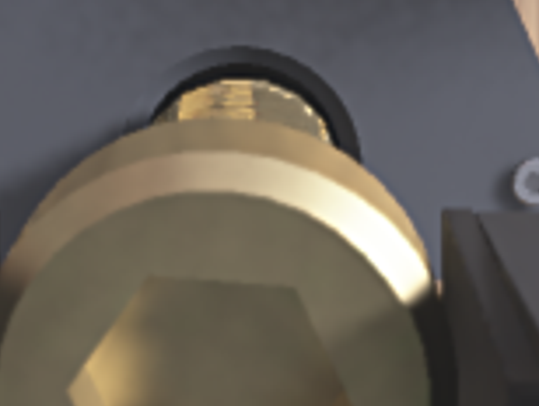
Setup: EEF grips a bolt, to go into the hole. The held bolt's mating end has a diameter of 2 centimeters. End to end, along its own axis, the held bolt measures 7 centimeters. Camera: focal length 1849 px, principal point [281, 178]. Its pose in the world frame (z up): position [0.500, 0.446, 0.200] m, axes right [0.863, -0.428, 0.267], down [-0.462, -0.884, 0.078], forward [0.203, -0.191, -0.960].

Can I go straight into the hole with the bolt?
Yes. It's lined up and straight, so guide it straight in.
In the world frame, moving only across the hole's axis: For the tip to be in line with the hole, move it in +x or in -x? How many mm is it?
+x, 0.1 mm
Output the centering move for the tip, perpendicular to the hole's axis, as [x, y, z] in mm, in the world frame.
[0.1, 0.2, 0.0]
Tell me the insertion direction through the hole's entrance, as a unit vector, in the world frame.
[0.30, 0.00, -0.96]
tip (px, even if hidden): [239, 175]
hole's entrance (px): [239, 167]
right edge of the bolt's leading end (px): [330, 175]
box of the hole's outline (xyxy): [138, 66, 341, 265]
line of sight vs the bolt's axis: 12°
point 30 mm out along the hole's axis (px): [232, 239]
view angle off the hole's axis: 12°
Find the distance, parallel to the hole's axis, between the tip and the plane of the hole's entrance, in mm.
Can't tell exactly from nearly end-on: probably 0 to 15 mm. A side view would help.
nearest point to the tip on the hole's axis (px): [239, 173]
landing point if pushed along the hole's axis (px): [239, 168]
